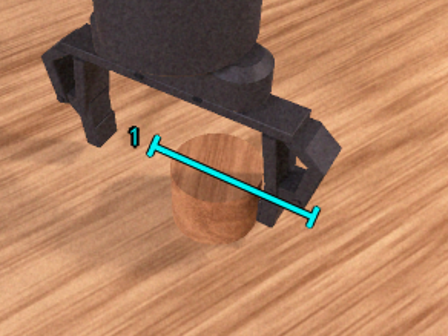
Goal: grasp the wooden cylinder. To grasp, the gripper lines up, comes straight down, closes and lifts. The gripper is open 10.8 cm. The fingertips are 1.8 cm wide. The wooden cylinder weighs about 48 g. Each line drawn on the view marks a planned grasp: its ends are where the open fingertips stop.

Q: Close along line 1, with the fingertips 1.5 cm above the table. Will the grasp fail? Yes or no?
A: No
